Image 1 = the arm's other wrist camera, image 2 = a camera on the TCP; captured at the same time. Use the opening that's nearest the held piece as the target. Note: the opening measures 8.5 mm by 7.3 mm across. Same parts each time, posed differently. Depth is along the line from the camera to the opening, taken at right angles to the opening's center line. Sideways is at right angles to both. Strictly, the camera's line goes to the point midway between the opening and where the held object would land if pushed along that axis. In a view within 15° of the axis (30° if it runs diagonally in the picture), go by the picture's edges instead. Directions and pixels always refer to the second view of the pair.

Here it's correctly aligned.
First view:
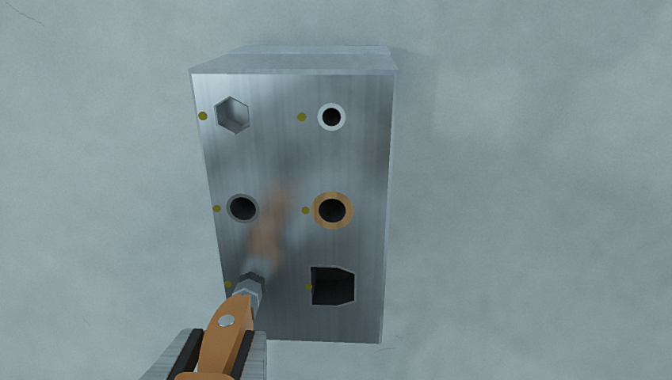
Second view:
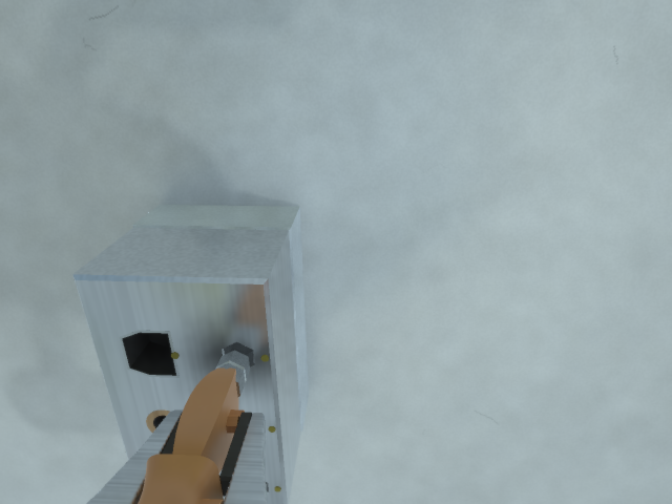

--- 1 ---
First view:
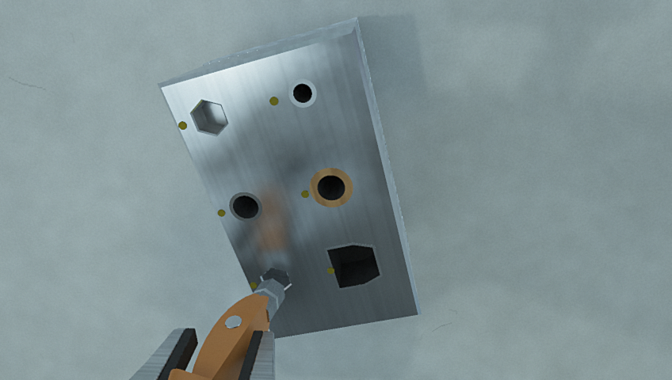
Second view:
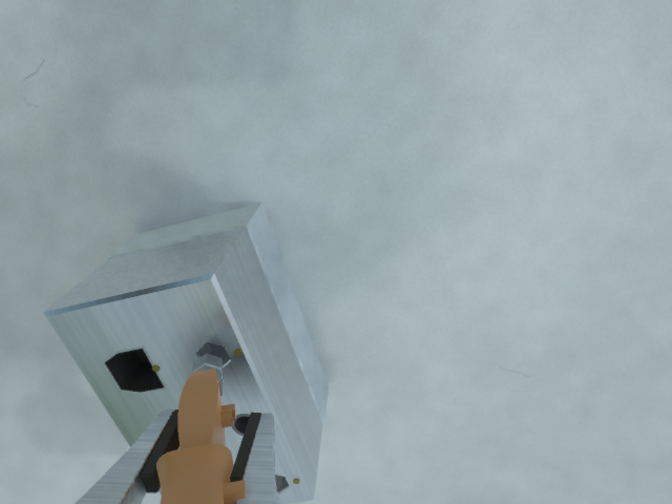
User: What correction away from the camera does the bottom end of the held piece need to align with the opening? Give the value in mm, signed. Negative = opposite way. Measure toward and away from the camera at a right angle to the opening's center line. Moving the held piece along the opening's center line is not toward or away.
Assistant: -0.1

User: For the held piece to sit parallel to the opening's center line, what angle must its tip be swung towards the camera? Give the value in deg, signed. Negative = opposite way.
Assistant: 9.9

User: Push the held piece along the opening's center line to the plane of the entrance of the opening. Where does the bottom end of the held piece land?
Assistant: (213, 356)

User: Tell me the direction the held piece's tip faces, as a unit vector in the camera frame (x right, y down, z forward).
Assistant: [-0.22, -0.37, 0.90]

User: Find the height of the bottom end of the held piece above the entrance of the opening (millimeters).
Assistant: 3.5

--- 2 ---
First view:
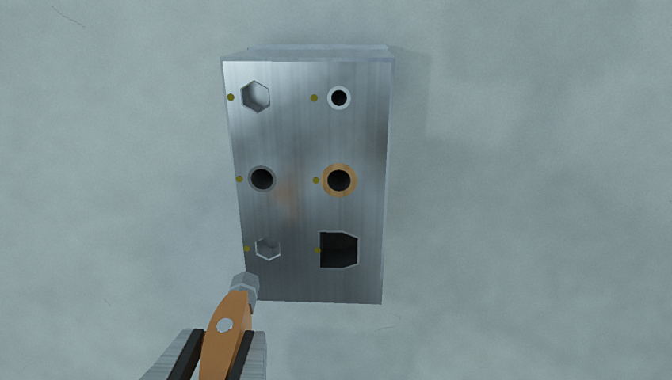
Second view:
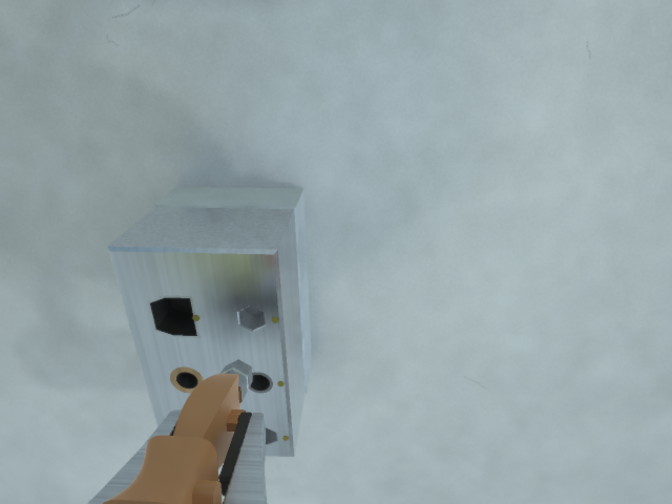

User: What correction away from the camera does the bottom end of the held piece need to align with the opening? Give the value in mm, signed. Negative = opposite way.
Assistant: -1.5

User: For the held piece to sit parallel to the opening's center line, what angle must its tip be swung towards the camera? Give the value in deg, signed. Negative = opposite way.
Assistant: 10.6

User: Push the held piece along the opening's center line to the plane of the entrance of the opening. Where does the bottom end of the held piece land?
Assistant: (257, 325)

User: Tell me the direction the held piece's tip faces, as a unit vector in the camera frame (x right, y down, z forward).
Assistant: [0.07, -0.26, 0.96]

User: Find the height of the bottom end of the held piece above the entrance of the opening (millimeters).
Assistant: 20.0
